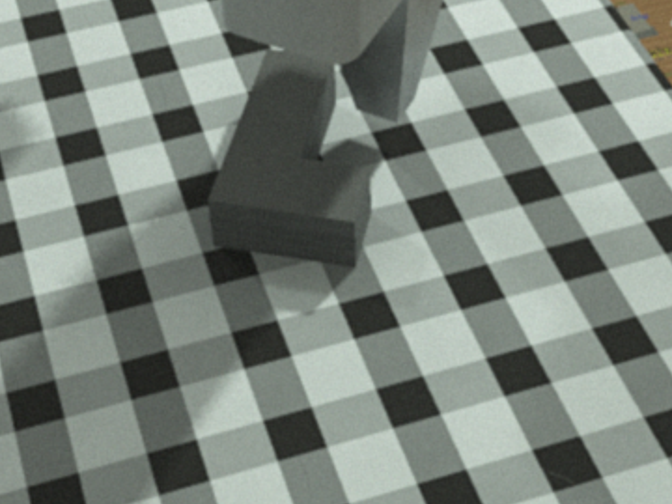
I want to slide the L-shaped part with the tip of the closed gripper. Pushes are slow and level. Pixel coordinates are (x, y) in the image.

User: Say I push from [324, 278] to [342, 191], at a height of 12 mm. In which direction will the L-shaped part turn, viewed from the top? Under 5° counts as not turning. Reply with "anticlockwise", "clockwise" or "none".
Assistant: anticlockwise
